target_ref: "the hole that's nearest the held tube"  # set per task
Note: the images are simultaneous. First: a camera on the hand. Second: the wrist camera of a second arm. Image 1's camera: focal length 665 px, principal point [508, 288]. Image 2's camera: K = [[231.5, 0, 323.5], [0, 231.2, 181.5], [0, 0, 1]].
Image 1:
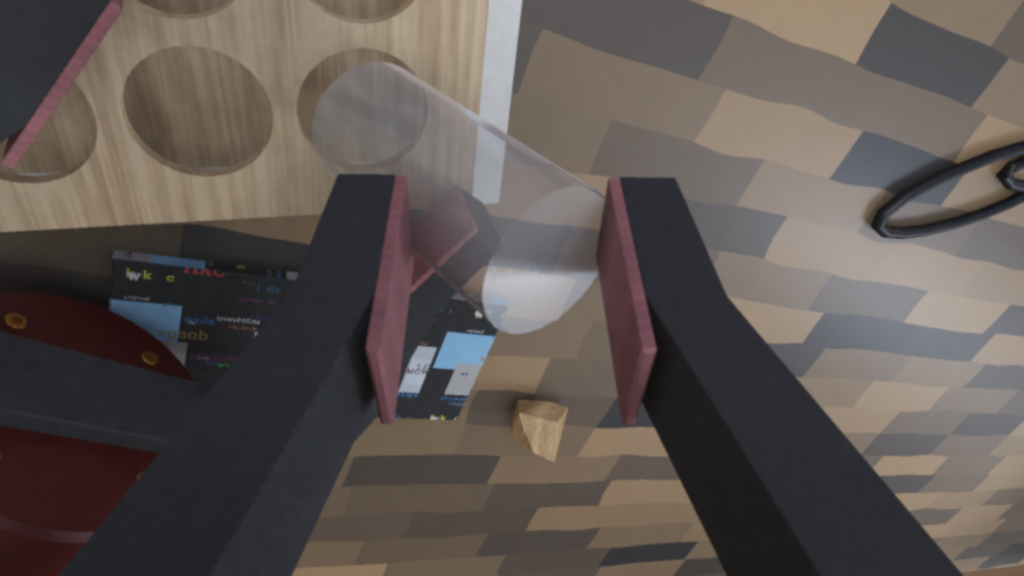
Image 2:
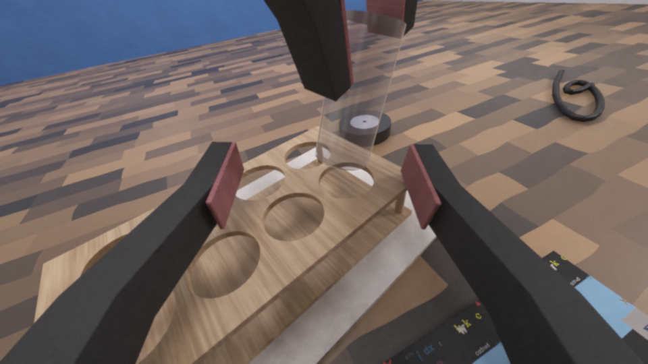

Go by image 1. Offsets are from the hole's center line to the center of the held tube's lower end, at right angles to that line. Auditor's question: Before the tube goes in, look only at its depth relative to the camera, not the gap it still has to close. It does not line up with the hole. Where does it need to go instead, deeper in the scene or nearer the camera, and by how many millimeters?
Deeper in the scene, 2 mm
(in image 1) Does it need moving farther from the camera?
Yes.
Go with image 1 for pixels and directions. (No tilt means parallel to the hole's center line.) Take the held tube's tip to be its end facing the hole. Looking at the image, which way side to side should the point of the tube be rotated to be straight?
Right
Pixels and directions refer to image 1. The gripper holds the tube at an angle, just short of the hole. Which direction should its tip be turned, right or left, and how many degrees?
Right, 21 degrees
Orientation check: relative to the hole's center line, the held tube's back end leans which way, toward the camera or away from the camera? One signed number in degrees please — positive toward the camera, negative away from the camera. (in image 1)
-5
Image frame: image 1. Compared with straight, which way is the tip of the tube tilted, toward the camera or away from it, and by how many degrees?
Toward the camera, 5°
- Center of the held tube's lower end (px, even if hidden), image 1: [369, 123]
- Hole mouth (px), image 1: [364, 112]
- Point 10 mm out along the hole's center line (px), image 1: [369, 131]
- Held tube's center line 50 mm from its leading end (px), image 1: [512, 234]
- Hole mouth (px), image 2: [345, 179]
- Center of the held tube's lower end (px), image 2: [341, 159]
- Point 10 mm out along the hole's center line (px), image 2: [345, 164]
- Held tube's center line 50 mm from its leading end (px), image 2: [365, 48]
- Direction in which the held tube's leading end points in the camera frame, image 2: [-0.16, 0.88, 0.45]
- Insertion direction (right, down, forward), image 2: [0.11, 0.74, 0.66]
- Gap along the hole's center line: 12 mm
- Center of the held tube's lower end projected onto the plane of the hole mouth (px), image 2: [342, 177]
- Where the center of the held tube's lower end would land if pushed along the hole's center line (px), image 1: [363, 102]
